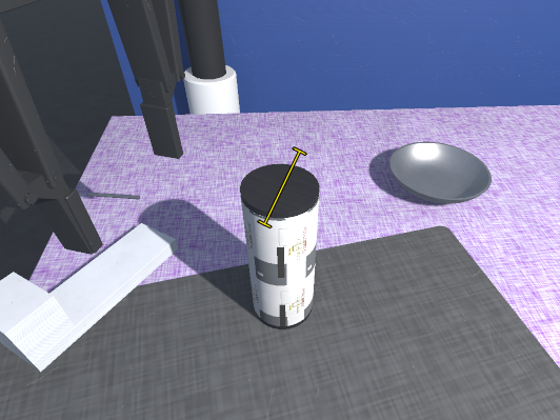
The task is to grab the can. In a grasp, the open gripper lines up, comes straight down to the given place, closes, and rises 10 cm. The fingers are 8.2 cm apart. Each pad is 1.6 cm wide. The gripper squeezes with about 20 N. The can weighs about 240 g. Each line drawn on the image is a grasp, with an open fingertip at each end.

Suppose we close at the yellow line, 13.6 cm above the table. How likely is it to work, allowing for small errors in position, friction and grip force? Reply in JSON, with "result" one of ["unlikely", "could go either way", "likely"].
{"result": "unlikely"}
